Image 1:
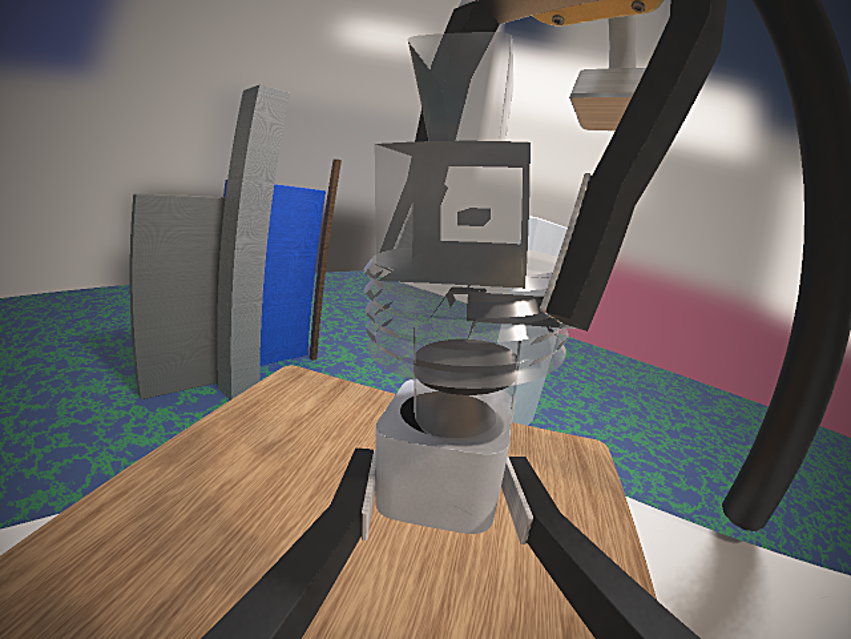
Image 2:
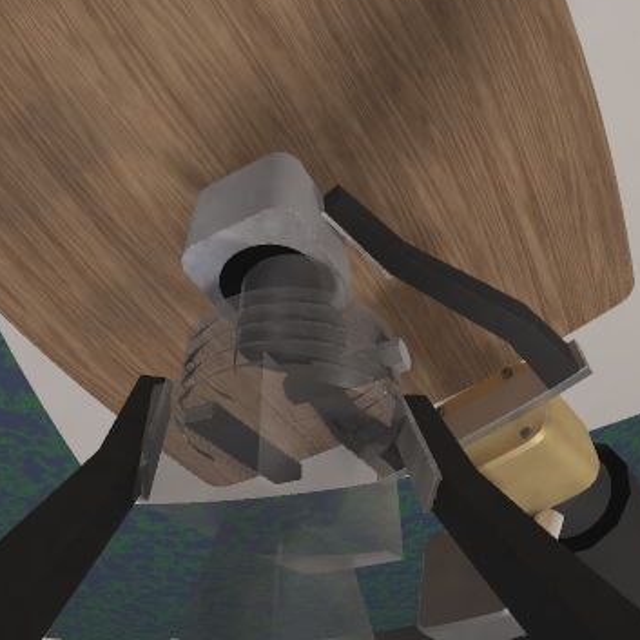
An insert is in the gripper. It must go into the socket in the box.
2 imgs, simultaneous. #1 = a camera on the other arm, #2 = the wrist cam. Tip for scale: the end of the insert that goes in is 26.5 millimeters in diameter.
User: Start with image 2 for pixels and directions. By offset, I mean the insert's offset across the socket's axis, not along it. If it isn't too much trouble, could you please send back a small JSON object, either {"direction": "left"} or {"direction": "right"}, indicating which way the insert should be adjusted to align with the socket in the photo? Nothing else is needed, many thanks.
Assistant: {"direction": "left"}
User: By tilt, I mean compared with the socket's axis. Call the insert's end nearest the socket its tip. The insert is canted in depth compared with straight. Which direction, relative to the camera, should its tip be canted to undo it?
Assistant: Away from the camera
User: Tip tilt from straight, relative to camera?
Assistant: 4.6° toward the camera.
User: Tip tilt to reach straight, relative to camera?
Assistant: 4.6° away from the camera.
